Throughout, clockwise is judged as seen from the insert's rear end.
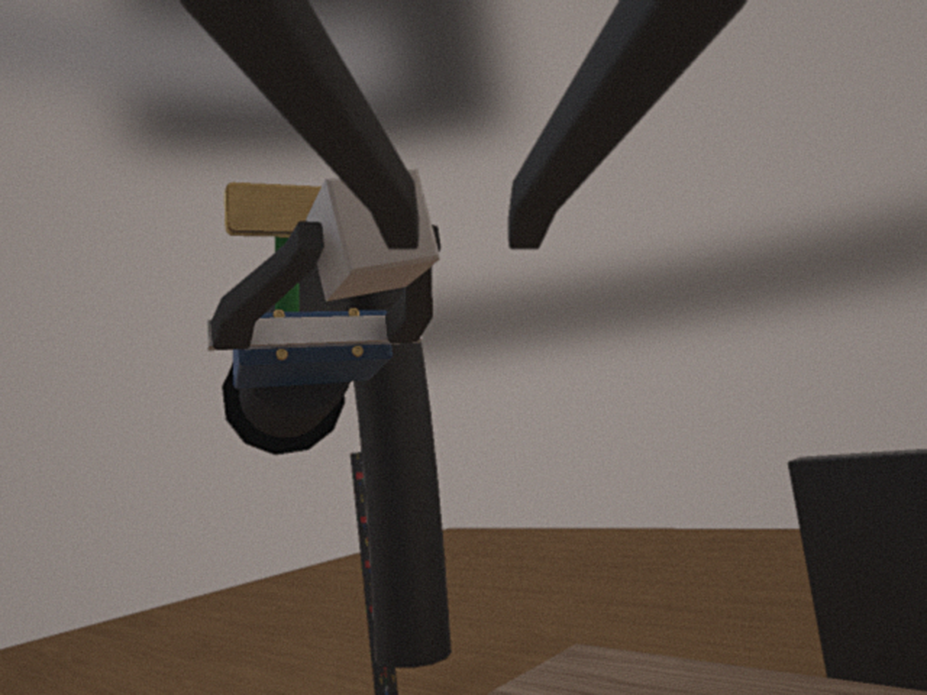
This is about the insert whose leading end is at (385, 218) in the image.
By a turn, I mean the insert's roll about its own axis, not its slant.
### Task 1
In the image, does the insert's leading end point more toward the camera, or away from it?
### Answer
toward
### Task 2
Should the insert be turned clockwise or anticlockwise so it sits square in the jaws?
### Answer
anticlockwise
